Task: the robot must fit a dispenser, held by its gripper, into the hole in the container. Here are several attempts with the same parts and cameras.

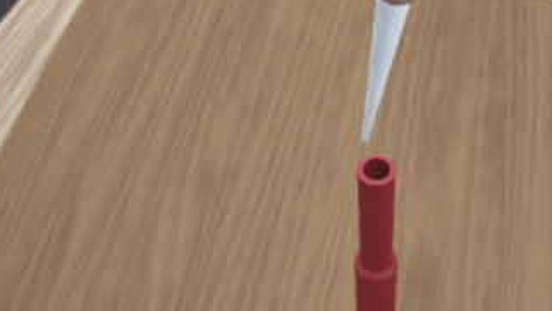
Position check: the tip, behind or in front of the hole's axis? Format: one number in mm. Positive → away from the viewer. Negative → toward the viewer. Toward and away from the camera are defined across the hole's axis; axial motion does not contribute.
-2.8
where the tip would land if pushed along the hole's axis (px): (365, 177)
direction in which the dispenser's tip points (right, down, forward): [-0.14, 0.57, 0.81]
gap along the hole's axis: 15.9 mm

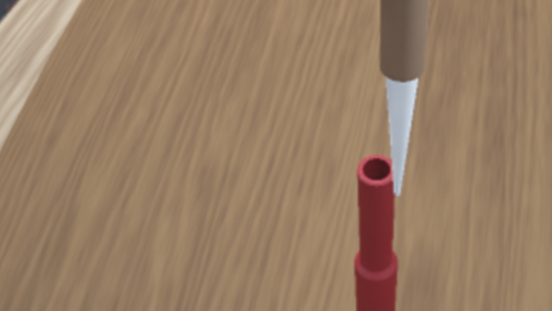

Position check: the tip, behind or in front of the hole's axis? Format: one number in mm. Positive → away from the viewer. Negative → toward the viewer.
-11.0
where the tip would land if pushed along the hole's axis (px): (396, 203)
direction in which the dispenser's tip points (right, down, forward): [0.01, 0.52, 0.85]
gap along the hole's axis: 4.5 mm

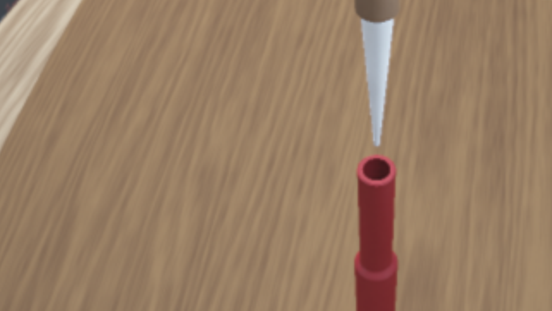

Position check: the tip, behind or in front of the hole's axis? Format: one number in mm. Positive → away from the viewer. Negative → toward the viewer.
0.0
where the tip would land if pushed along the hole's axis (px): (376, 169)
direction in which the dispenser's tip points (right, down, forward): [0.01, 0.52, 0.85]
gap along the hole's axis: 10.8 mm

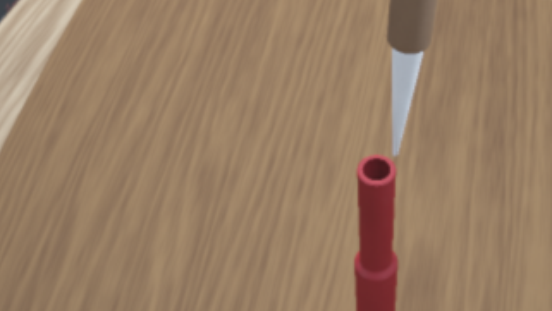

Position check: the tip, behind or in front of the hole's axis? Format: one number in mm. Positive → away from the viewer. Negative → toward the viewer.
-0.8
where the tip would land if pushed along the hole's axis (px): (394, 171)
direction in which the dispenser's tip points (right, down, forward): [-0.03, 0.43, 0.90]
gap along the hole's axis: 8.0 mm

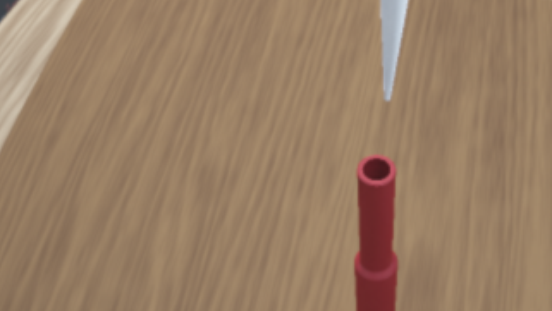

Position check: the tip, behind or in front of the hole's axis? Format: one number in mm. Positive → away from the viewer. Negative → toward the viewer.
-1.1
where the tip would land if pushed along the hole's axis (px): (385, 172)
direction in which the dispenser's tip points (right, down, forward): [-0.02, 0.48, 0.88]
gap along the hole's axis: 29.5 mm

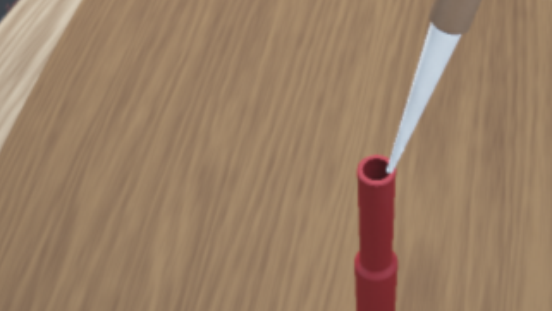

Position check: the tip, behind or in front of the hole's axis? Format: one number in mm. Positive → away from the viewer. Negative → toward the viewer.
-6.9
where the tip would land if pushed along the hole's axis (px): (389, 190)
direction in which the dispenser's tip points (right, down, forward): [-0.26, 0.64, 0.72]
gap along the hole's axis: 8.6 mm

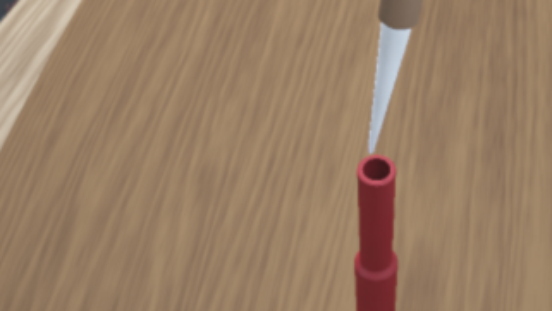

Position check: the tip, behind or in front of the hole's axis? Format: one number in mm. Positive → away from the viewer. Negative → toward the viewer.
+4.4
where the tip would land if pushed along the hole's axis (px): (370, 156)
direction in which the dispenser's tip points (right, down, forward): [-0.13, 0.57, 0.81]
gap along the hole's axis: 2.2 mm

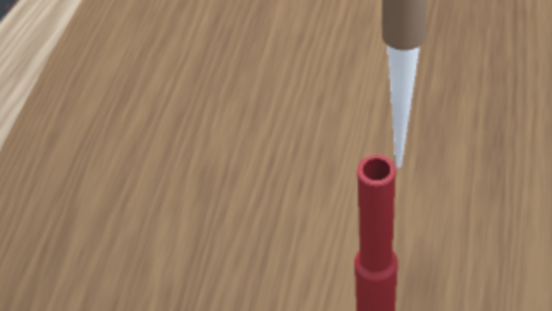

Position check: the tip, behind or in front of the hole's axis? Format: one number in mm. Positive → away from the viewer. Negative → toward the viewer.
-2.2
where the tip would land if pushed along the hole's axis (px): (398, 176)
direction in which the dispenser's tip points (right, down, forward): [0.01, 0.52, 0.85]
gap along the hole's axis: 5.0 mm
